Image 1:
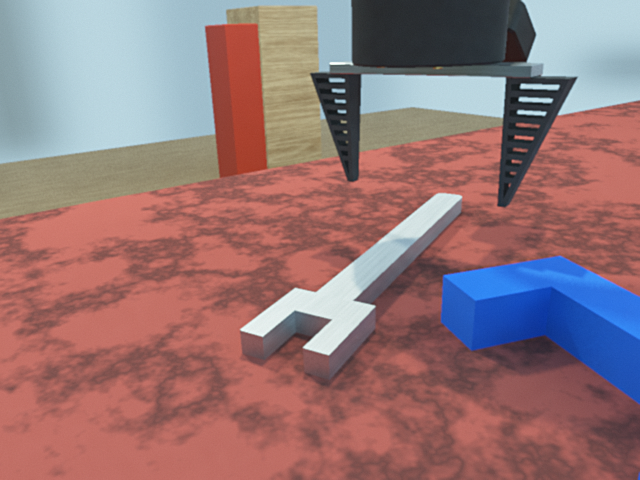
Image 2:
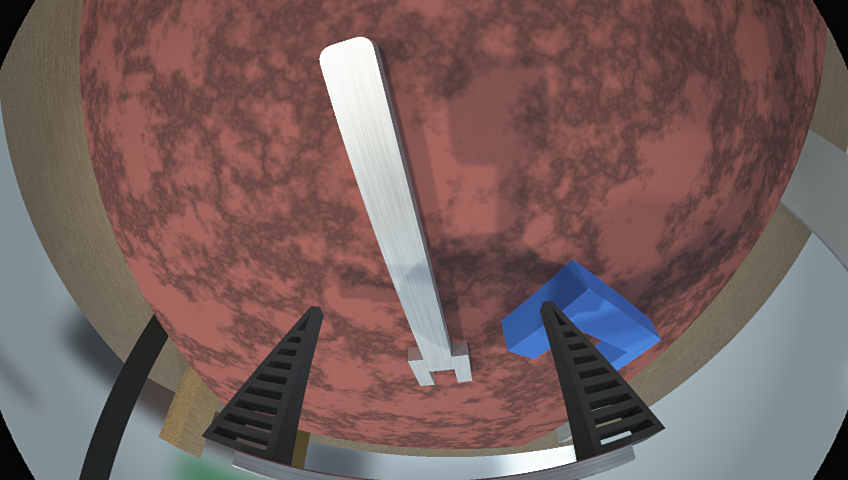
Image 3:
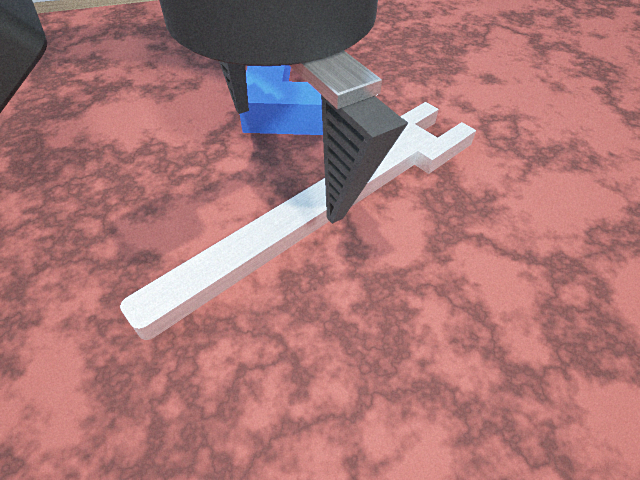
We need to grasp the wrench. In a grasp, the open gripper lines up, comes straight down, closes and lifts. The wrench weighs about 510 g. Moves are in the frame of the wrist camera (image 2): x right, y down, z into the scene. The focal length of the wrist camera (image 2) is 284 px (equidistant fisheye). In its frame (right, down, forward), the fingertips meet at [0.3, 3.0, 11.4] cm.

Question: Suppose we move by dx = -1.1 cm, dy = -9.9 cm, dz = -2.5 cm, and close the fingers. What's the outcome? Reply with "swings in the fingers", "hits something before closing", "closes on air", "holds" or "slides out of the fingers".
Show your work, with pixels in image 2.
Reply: Open fingertips: [285, 70] and [527, 56]
Their height above the table: 0.4 cm
Way in: clear.
The fingers overlap it by 0.8 cm from their tips.
Width at the pads: 2.0 cm
Once gripped, the pads press on it head-on.
Weight: about 510 g
Center of mass: [419, 295], 12.6 cm horizontally from the middle of where it's gripped
That's more twist than the pads can resist.
Answer: swings in the fingers

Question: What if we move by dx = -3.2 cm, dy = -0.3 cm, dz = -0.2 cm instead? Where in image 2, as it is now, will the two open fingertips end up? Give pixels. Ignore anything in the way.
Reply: [257, 300] and [470, 304]

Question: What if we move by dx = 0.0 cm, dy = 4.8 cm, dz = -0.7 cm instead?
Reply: [327, 413] and [535, 410]

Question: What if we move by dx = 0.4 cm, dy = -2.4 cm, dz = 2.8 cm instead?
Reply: [346, 254] and [528, 250]

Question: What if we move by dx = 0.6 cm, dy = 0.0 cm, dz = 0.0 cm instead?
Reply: [335, 311] and [553, 305]
